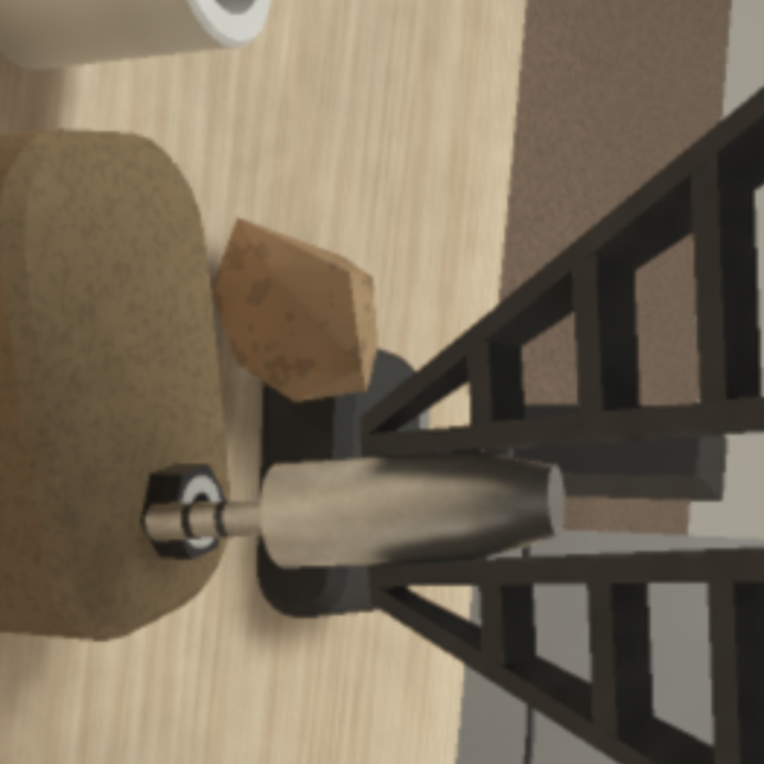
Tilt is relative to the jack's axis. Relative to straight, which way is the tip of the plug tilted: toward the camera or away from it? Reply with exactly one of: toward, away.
toward
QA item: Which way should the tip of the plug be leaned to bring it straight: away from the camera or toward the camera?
The tip should be leaned 4° away from the camera.
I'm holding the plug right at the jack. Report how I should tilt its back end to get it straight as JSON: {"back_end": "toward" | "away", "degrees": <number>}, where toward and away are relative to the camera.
{"back_end": "toward", "degrees": 4}
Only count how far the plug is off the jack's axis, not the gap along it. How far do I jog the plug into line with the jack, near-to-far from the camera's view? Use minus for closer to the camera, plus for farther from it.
+9 mm
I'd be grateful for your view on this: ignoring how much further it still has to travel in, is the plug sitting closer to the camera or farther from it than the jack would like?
closer
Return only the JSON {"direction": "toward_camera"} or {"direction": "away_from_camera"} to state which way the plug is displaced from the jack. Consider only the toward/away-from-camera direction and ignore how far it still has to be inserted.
{"direction": "toward_camera"}
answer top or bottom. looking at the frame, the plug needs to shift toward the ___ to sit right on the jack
top
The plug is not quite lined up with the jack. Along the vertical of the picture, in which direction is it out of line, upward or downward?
Downward
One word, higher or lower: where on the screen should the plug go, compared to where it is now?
higher
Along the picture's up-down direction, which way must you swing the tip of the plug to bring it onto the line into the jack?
Upward
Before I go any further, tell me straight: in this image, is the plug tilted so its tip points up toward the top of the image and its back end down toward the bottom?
No
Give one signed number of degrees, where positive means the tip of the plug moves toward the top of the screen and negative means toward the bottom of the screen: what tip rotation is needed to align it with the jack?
5
